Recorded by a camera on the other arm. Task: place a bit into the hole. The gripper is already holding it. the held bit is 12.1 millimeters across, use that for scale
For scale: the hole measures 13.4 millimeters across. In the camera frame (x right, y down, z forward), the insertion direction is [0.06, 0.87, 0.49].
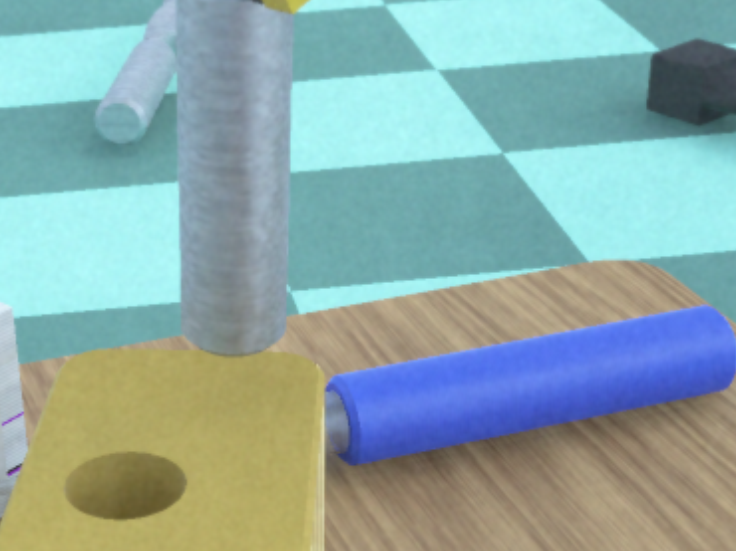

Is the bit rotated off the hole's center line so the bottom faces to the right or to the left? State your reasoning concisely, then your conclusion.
Bottom at [233, 334]
30 mm back along its center line: [234, 92]
If it were straight, that would be at [225, 86]
The difference has a component of 7.8 px to the right
At about 9.43 px/mm, that's 7.8 / 9.43 = 0.8 mm
Its top leans asin(0.8 / 30) = 2° that way, so its bottom points to the left
=> left

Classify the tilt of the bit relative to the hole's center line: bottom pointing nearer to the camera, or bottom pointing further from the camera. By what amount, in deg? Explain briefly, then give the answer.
If it were straight, the bit would be seen about 62° from end-on
It's seen about 59° from end-on
Its top leans 62 - 59 = 3° nearer to the camera, so its bottom points further from the camera
=> 3 deg further

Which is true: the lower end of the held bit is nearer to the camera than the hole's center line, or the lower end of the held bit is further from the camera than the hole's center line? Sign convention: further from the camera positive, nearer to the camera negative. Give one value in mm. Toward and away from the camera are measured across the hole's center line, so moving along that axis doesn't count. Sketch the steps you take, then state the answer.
Bottom at [233, 334], hole at [125, 484]
Gap along the axis ≈ 8.4 mm
Pushed straight in, it lands at [235, 397]
Its miss has a component of 81.2 px further from the camera
Scale that way ≈ 4.62 px/mm
Offset = 81.2 / 4.62 = 17.6 mm
=> 17.6

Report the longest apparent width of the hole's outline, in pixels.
123

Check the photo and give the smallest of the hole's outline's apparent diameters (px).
67

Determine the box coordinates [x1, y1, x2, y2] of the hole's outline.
[63, 452, 186, 519]

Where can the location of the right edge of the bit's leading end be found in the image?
[275, 333]

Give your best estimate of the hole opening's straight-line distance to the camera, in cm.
17.7 cm
